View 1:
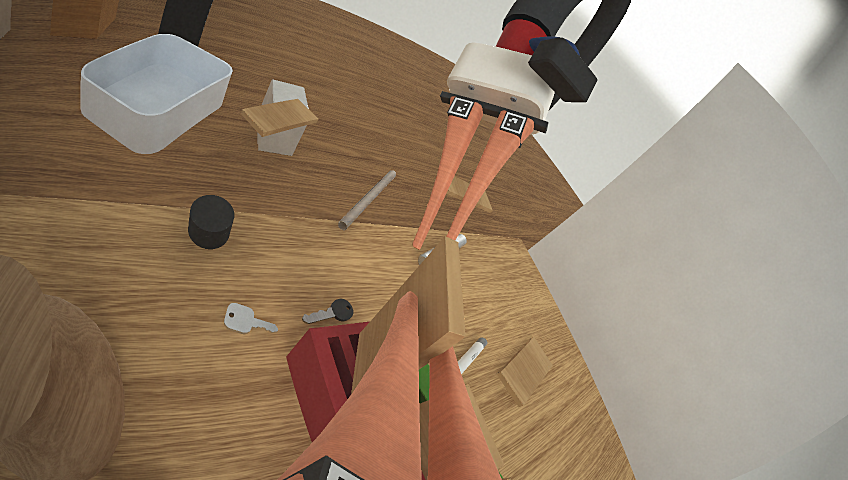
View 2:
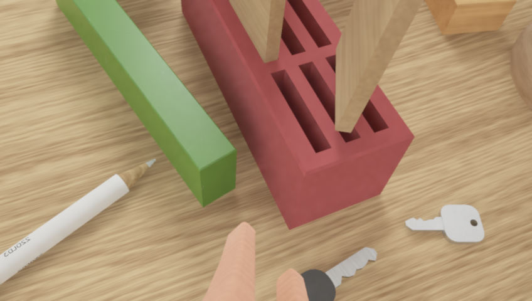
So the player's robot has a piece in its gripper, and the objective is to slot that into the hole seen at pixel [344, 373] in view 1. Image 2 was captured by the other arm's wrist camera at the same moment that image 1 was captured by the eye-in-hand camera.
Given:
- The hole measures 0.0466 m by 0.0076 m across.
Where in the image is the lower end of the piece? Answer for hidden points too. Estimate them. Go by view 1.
(360, 369)

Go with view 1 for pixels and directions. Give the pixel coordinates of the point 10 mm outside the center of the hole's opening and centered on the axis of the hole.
(351, 369)

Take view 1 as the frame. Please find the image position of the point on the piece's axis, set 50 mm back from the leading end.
(399, 332)

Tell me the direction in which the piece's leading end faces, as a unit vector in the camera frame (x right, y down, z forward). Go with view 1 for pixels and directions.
[-0.51, 0.62, 0.60]

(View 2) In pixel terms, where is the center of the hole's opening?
(355, 91)

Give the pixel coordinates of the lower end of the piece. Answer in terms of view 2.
(342, 88)

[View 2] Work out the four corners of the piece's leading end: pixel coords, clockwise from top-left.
(335, 49), (349, 51), (350, 133), (334, 130)

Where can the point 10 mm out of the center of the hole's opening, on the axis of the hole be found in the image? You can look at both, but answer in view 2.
(360, 76)

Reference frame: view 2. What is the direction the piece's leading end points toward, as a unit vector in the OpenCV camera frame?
[-0.14, 0.50, 0.85]

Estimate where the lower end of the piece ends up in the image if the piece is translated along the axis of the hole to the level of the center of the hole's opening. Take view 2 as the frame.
(340, 96)

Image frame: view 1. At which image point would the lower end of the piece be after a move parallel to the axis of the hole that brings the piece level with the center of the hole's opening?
(356, 371)

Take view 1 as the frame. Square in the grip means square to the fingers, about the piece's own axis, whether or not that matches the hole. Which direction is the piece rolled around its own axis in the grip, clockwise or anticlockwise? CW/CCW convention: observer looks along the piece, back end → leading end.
Anticlockwise

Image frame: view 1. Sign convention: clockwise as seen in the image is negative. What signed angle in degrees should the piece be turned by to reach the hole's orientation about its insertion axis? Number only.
28

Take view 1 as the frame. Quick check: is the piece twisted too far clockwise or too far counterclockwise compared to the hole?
clockwise

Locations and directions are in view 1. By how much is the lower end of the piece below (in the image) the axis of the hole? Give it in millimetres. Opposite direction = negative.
-4

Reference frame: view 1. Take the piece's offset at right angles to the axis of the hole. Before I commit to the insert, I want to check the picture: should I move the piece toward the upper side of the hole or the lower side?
Move it toward the lower side in the picture.

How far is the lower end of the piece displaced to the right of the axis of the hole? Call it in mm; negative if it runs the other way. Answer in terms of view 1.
7

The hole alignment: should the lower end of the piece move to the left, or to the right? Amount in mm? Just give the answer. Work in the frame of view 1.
Left, 7 mm

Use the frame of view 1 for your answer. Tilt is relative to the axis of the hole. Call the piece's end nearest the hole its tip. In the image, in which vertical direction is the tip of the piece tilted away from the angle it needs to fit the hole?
Down

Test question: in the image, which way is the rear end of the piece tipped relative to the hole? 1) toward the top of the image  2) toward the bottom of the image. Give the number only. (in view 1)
1

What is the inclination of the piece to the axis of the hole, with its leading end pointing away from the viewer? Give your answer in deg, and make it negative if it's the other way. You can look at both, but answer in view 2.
0
